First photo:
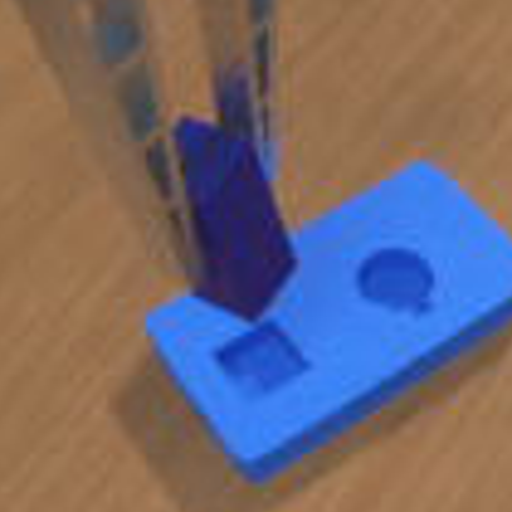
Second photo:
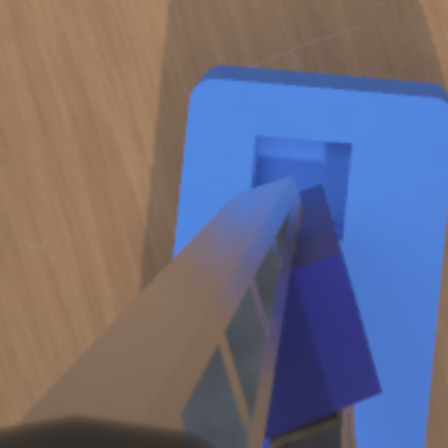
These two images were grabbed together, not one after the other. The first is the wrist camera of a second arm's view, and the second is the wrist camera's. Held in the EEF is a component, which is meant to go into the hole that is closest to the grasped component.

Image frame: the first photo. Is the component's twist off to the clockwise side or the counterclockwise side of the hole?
counterclockwise
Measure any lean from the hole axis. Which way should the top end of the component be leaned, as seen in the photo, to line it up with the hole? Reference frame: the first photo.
Right
